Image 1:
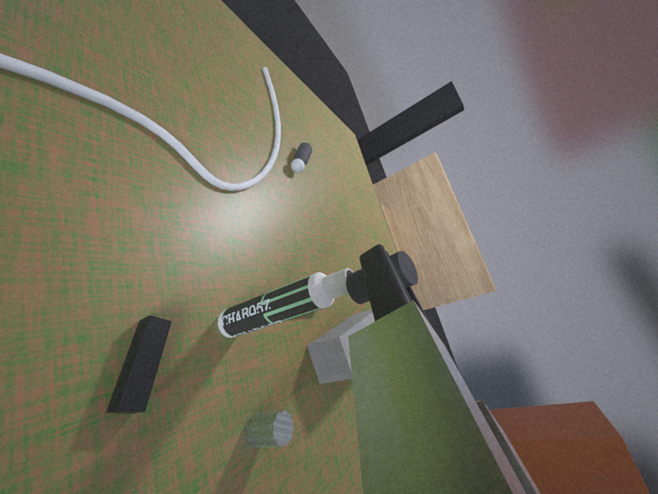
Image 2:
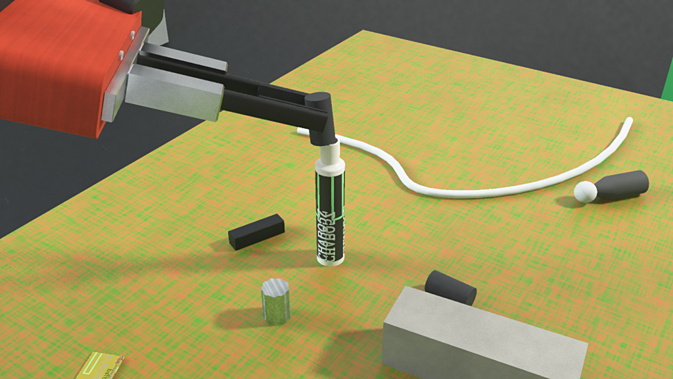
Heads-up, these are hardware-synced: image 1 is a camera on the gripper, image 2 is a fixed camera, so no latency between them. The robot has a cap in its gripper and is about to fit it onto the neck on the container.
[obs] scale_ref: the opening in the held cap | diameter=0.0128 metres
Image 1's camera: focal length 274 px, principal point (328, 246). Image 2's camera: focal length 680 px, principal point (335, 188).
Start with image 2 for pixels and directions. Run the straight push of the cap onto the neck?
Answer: Not yet. Swing the cap's rear end 6 deg right and 7 deg towards the camera, pivoting on its leading end. Move the cap 4.0 mm right and 3.4 mm away from the camera. Then push it straight on.
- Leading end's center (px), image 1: (356, 288)
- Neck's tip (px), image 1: (351, 279)
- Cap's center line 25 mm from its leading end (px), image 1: (401, 270)
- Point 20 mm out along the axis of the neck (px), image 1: (388, 266)
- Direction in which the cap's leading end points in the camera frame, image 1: [-0.72, 0.40, 0.57]
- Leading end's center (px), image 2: (323, 141)
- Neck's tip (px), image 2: (329, 140)
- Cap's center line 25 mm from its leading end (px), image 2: (318, 101)
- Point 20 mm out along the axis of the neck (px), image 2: (329, 110)
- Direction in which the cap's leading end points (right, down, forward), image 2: [0.11, 0.89, 0.45]
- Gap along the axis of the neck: 1.5 mm
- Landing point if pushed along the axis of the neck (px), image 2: (323, 143)
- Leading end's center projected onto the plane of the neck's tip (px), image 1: (353, 289)

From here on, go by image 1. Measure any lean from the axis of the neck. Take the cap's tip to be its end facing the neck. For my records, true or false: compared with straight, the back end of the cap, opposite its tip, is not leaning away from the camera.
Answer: True

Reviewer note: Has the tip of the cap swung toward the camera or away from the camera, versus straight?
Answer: The tip has swung 8° away from the camera.

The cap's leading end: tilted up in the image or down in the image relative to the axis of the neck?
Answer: Down

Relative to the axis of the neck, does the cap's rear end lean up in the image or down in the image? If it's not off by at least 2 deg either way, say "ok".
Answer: Up
